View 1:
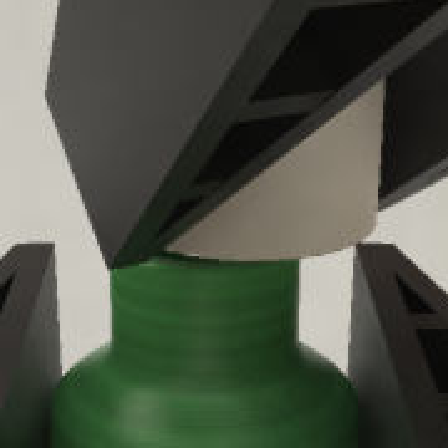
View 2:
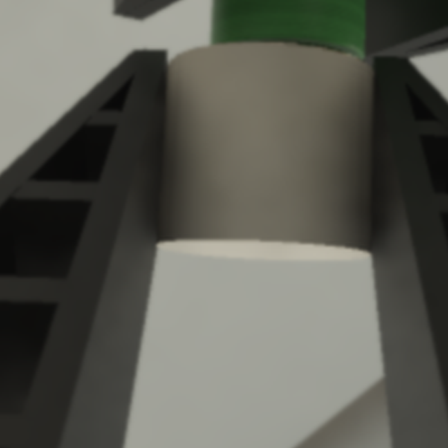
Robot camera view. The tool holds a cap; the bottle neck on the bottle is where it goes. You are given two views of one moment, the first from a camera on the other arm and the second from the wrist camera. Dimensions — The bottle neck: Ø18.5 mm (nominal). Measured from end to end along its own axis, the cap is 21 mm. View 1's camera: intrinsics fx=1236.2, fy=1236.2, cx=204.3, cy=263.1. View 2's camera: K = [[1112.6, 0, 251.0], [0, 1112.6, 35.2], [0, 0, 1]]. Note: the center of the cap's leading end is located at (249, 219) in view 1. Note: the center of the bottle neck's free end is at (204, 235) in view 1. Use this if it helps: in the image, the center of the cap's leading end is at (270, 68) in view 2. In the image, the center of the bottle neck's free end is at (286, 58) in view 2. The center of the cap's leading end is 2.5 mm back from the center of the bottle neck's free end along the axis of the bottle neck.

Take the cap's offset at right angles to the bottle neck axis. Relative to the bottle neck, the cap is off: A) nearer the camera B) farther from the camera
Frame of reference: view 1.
A

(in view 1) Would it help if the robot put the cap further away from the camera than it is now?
Yes

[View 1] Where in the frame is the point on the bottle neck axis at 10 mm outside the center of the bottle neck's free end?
(204, 134)

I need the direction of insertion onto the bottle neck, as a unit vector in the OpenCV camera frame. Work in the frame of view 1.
[0.00, 0.94, 0.34]

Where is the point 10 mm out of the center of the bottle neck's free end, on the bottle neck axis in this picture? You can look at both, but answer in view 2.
(284, 140)

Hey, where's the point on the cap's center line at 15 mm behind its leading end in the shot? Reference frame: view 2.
(265, 199)

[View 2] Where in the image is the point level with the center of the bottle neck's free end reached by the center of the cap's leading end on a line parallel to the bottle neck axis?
(271, 47)

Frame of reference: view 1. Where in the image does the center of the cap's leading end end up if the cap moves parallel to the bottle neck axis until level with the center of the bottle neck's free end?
(248, 245)
